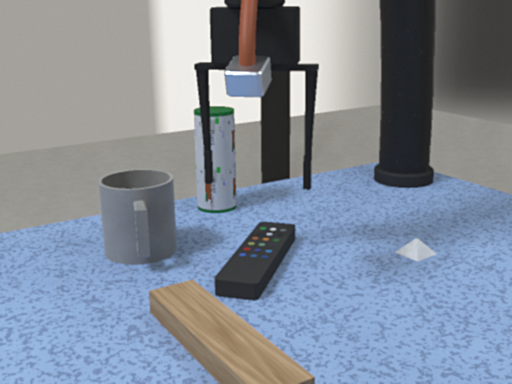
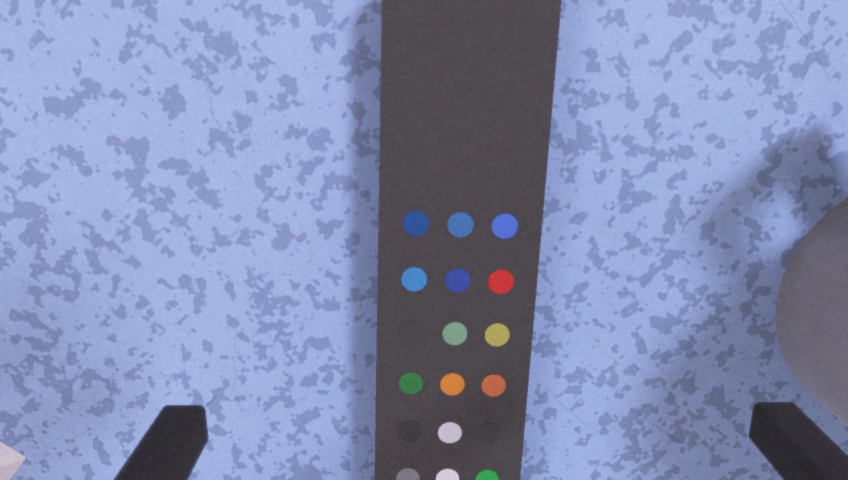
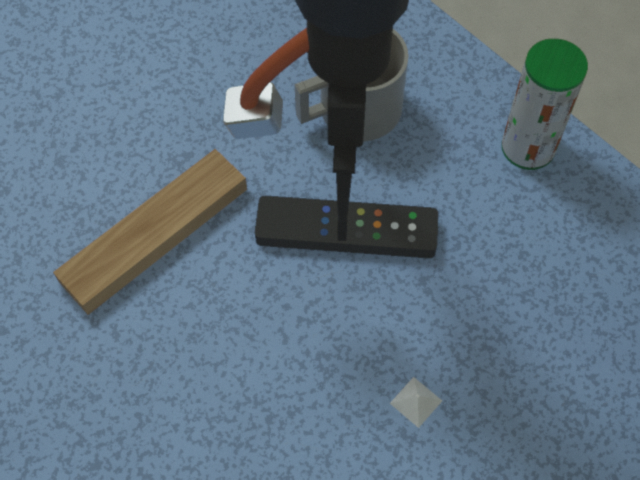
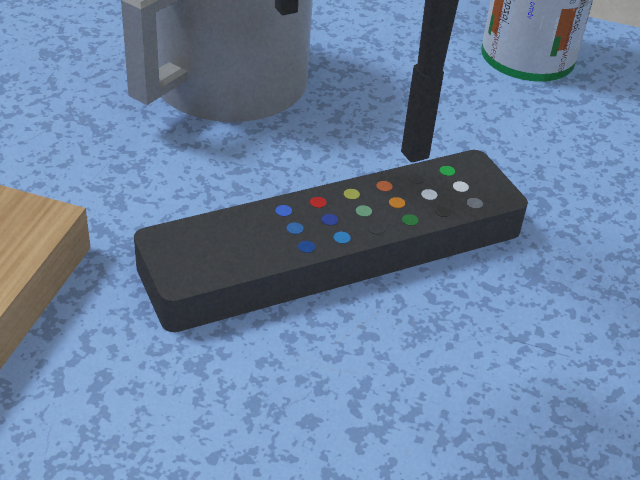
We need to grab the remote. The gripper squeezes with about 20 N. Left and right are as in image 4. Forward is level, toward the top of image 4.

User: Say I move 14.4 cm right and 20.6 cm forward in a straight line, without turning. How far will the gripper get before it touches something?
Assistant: All the way
